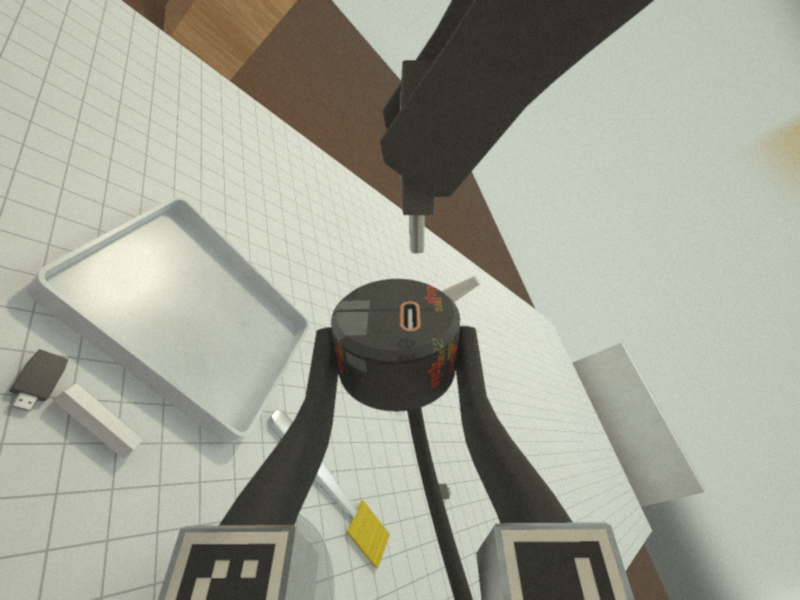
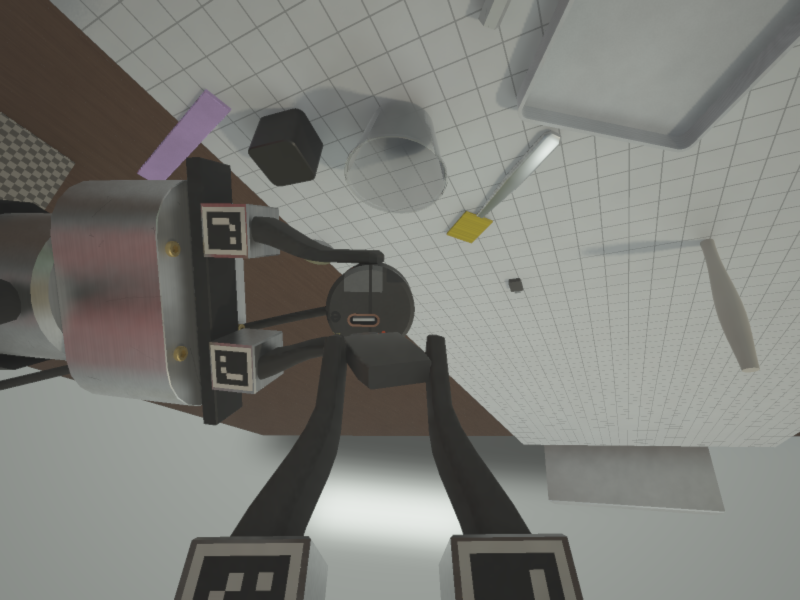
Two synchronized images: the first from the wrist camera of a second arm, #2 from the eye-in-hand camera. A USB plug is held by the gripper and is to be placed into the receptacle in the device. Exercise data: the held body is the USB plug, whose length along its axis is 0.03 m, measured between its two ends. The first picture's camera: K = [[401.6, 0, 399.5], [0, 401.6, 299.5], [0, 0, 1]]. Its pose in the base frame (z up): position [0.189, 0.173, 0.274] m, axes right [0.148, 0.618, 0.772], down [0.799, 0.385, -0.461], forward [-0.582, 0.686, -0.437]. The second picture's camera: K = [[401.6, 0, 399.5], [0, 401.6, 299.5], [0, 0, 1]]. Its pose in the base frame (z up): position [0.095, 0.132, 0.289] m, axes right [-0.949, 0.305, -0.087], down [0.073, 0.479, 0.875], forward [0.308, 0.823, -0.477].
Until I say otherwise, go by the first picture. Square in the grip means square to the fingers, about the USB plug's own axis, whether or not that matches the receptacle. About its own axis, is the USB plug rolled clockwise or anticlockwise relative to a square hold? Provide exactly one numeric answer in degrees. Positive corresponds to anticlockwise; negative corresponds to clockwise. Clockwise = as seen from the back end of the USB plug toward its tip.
0

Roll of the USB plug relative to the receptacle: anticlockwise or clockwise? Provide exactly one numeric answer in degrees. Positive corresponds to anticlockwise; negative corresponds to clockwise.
1

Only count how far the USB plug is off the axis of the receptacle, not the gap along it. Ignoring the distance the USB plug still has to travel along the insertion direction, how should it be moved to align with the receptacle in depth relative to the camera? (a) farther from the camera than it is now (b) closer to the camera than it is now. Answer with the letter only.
b

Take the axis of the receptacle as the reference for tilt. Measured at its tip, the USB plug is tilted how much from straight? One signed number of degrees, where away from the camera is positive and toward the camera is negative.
-18°

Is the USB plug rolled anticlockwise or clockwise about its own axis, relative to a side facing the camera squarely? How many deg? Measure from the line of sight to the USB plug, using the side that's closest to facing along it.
3° anticlockwise
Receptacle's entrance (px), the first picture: [410, 315]
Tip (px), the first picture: [416, 249]
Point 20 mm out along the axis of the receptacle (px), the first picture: [410, 227]
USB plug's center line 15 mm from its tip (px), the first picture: [416, 165]
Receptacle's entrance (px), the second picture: [363, 320]
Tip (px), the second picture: [363, 336]
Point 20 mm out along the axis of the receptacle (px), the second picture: [357, 337]
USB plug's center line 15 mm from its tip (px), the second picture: [379, 353]
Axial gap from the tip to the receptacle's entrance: 14.9 mm
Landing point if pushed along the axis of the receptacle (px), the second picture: [367, 324]
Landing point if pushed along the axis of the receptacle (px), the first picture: [416, 312]
